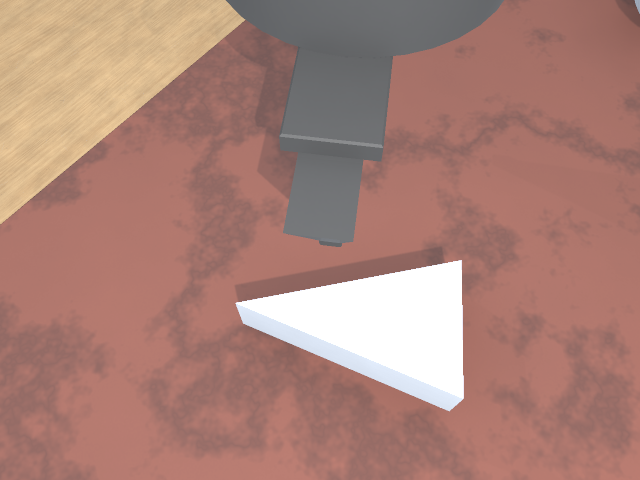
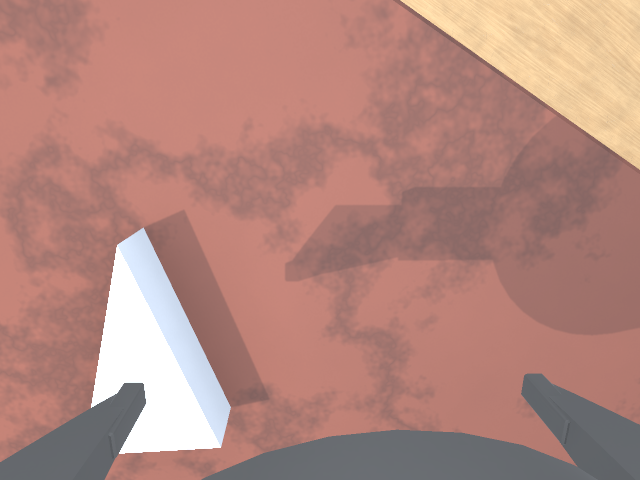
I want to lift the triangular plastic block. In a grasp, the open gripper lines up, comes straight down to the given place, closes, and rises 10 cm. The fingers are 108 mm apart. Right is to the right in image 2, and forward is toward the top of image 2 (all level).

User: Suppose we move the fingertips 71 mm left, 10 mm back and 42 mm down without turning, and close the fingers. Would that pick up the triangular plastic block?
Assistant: Yes.

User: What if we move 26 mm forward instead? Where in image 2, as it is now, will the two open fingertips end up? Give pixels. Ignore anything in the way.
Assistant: (134, 307) and (534, 301)

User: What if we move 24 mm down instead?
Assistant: (172, 347) and (485, 341)

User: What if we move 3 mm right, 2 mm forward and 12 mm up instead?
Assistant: (138, 416) and (555, 405)

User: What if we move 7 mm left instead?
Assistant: (118, 392) and (497, 383)

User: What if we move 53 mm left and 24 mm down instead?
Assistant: (10, 351) and (335, 345)

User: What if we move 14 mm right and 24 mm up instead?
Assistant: (169, 458) and (630, 443)
